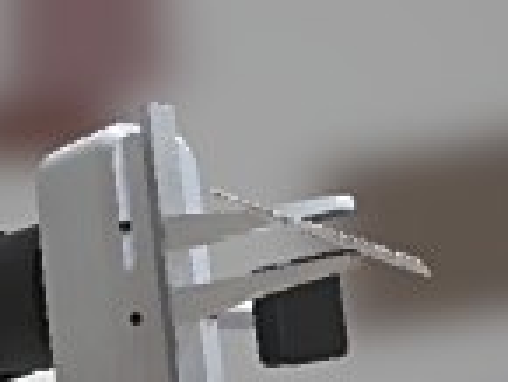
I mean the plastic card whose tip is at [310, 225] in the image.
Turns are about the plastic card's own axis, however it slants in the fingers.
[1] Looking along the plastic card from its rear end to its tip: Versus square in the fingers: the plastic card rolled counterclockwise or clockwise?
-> counterclockwise
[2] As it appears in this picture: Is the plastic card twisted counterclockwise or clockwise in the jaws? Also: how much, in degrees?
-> 28° clockwise
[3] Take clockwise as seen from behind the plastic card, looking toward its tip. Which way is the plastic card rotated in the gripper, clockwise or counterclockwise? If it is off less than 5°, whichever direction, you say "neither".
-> counterclockwise
